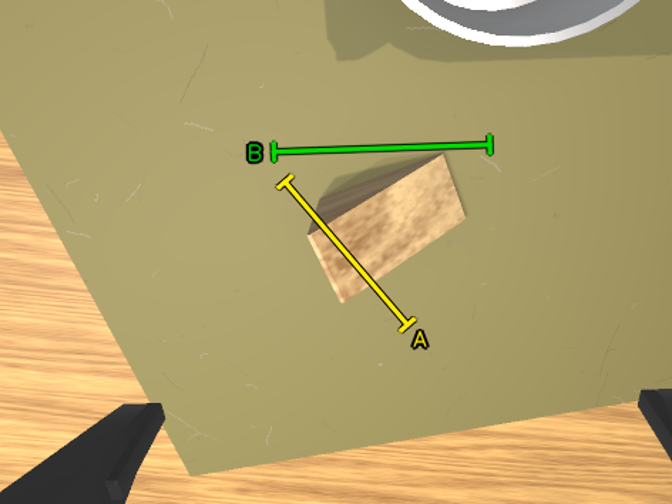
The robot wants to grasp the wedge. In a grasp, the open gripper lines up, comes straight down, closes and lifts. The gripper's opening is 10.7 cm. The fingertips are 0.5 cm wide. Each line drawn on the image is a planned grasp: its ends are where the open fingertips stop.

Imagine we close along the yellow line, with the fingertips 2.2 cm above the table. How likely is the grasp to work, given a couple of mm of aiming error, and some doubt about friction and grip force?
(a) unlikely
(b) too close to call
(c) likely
c
